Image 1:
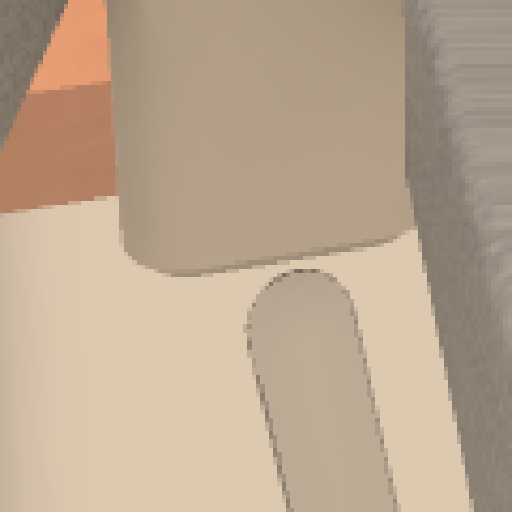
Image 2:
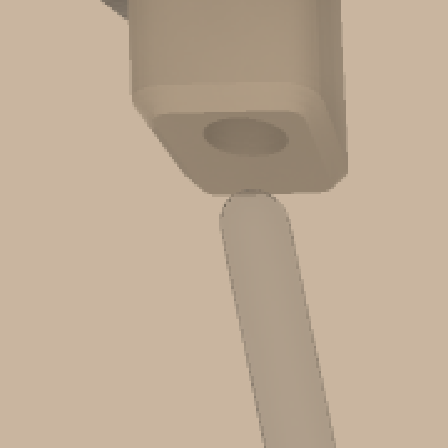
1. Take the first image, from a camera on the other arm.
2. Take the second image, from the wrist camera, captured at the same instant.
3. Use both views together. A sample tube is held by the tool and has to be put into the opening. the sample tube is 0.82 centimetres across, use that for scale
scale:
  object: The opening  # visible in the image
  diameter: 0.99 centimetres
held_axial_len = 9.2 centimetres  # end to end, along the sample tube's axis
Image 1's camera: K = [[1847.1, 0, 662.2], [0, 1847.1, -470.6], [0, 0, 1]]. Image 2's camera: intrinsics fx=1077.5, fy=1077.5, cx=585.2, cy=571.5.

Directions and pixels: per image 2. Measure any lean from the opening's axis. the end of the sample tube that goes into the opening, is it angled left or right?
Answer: left
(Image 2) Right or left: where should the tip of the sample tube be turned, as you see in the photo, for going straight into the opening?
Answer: right
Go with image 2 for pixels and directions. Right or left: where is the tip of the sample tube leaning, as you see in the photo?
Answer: left
